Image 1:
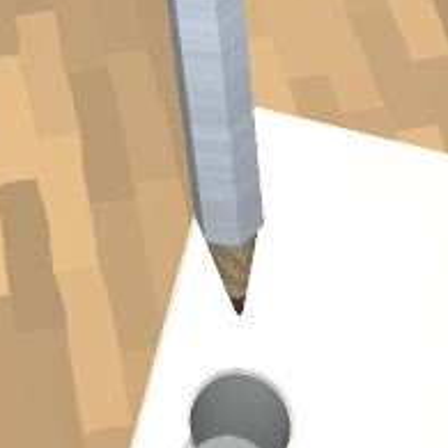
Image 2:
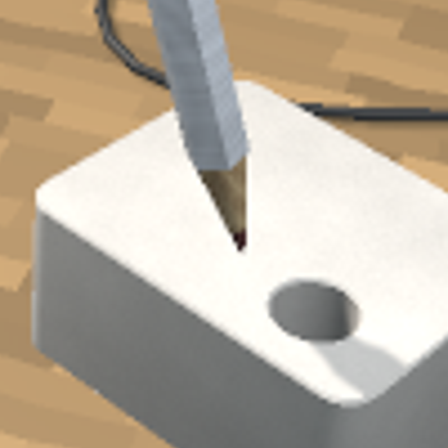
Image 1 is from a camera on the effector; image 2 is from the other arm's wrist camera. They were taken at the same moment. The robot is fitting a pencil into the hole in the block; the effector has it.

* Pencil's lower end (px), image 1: x=239, y=312
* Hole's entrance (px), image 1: x=240, y=422
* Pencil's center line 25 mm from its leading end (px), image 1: x=227, y=202
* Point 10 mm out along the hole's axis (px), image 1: x=244, y=397
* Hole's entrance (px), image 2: x=316, y=309
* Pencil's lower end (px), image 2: x=242, y=250
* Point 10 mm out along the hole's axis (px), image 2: x=323, y=264
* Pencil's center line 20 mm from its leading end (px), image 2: x=219, y=158
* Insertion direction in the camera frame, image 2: [-0.08, 0.74, 0.66]
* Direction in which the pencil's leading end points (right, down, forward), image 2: [0.21, 0.73, 0.65]
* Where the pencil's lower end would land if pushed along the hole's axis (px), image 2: x=238, y=278
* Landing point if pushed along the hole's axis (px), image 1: x=236, y=329

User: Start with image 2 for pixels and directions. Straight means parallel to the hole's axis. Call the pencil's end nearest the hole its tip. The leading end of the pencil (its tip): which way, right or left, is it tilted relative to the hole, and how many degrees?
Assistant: Right, 16°

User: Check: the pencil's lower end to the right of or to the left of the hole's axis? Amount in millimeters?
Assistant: 13.9 mm left

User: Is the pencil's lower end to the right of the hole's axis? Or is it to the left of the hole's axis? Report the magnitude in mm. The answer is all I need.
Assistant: 13.9 mm left

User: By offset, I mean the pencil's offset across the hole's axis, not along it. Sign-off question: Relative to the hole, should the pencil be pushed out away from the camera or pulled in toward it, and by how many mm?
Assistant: In toward the camera, 5.0 mm

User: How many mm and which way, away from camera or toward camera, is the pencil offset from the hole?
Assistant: 5.0 mm away from the camera.

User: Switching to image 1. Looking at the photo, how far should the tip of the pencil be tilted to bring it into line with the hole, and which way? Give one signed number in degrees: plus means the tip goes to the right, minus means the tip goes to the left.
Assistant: -10°

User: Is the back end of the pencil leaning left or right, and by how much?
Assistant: Left, 10°
